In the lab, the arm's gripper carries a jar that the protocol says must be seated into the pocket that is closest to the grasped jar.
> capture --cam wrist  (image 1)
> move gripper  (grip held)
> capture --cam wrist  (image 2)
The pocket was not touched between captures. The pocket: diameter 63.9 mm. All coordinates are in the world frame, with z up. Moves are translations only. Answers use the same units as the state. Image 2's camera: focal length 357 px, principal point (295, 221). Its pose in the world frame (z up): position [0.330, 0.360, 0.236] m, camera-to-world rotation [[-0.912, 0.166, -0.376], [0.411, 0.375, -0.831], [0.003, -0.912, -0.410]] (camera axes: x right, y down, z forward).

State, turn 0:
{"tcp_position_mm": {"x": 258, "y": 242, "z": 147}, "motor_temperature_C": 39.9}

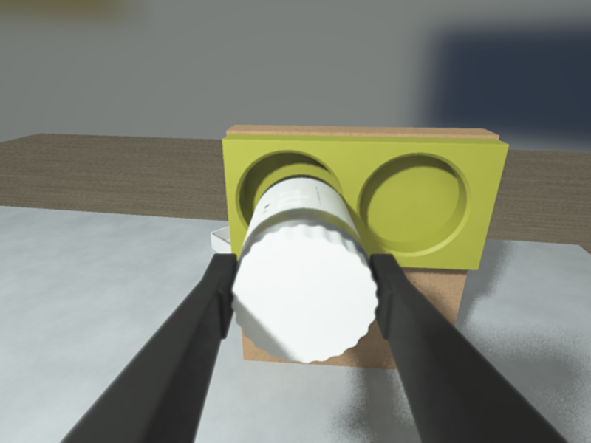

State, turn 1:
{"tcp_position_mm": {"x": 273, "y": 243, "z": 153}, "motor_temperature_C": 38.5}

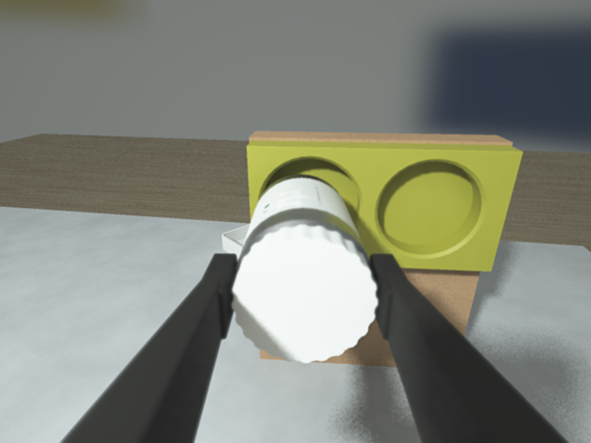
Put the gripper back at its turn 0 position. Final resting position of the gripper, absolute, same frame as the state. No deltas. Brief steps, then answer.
Now at {"x": 273, "y": 243, "z": 153}
Move by {"x": -15, "y": -1, "z": -6}
x: 273 - 15 = 258
y: 243 - 1 = 242
z: 153 - 6 = 147
=> {"x": 258, "y": 242, "z": 147}
